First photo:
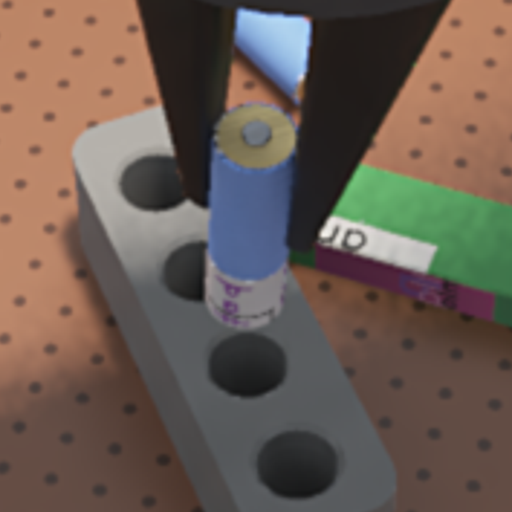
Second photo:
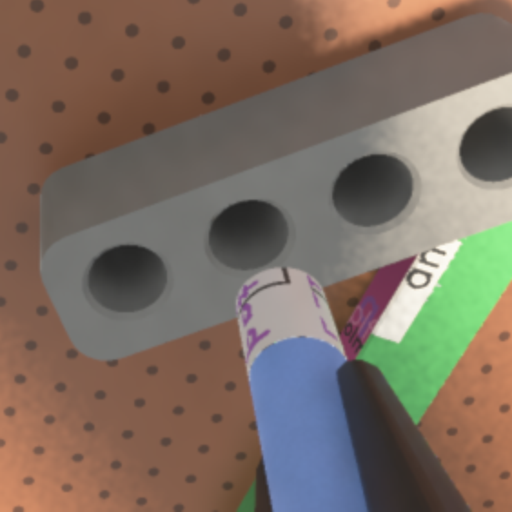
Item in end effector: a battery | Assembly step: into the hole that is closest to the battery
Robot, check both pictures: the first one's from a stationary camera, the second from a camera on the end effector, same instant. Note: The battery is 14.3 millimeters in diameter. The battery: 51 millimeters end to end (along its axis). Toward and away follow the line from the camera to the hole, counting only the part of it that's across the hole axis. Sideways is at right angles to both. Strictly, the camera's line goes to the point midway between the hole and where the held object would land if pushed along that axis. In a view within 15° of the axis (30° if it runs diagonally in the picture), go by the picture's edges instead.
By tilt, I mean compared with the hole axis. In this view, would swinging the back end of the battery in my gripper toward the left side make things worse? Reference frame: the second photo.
Yes

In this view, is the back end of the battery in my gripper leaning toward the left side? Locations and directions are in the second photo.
Yes
